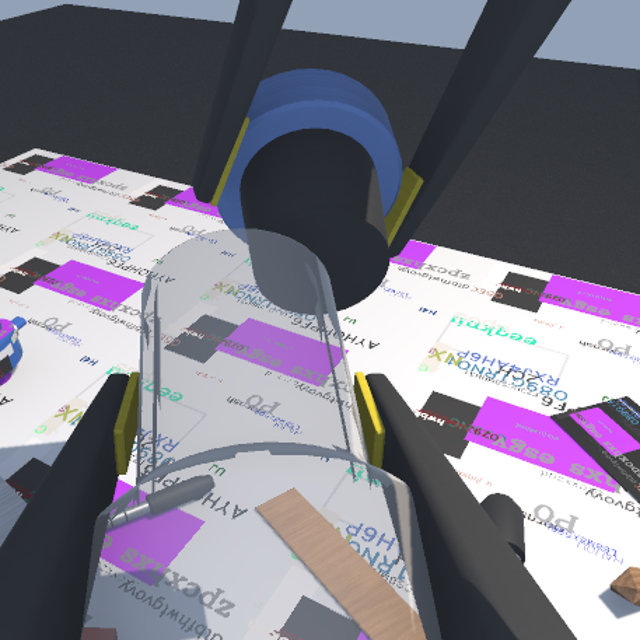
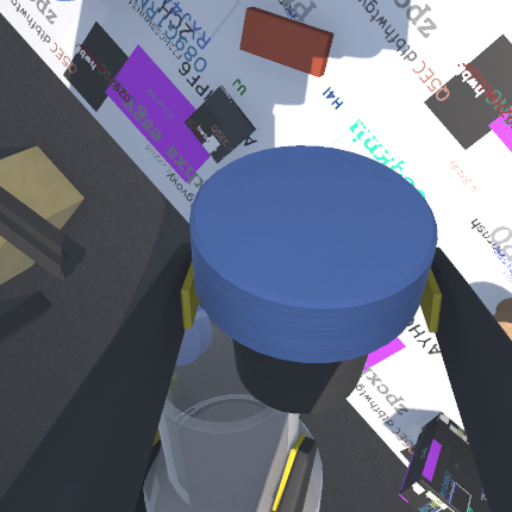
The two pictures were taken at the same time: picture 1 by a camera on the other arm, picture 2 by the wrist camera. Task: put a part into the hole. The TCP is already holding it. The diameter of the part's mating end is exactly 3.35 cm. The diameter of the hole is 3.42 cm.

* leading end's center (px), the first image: (321, 267)
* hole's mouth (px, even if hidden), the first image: (236, 301)
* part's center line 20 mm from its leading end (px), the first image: (311, 211)
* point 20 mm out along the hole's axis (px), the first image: (230, 238)
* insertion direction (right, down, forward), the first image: [0.06, 0.76, -0.65]
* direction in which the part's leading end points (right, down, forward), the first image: [0.03, 0.75, -0.66]
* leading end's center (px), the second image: (299, 357)
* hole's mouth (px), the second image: (225, 362)
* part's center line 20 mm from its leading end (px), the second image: (305, 301)
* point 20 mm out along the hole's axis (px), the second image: (221, 311)
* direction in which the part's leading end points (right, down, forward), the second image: [-0.06, 0.75, 0.66]
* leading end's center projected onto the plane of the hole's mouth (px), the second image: (297, 385)
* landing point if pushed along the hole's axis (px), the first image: (328, 303)
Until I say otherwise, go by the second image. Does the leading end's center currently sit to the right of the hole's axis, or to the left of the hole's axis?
right
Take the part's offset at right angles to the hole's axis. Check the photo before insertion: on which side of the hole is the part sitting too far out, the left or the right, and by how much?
The right, 18.2 mm
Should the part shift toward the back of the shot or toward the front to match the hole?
Toward the back
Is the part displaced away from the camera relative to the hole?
No
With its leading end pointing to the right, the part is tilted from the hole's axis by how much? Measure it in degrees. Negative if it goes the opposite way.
-2
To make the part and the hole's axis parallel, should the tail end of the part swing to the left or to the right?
left
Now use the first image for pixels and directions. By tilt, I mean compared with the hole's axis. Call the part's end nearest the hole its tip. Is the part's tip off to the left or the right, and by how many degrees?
The left, 2°
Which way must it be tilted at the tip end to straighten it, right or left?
right
